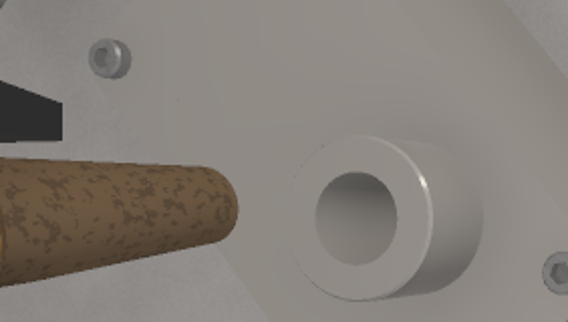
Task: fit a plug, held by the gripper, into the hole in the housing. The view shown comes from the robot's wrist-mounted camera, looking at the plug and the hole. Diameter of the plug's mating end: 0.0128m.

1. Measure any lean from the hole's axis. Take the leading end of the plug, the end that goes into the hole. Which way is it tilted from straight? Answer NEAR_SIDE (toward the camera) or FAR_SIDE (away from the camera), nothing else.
FAR_SIDE

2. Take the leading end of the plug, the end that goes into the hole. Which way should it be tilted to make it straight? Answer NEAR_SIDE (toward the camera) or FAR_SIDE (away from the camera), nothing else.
NEAR_SIDE

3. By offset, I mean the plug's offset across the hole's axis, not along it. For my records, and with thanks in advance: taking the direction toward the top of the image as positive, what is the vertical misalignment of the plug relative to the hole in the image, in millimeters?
+2 mm

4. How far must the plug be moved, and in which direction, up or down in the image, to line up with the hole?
2 mm down

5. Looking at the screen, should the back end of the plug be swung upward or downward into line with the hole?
upward

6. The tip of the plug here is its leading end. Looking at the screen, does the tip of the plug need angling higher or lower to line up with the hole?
Lower

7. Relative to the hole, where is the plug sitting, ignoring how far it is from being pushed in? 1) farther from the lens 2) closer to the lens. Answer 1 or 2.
1

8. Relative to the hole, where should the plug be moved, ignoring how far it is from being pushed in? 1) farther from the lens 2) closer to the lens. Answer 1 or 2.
2

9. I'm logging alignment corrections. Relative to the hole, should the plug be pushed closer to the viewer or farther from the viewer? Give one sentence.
It should be pushed closer to the viewer.
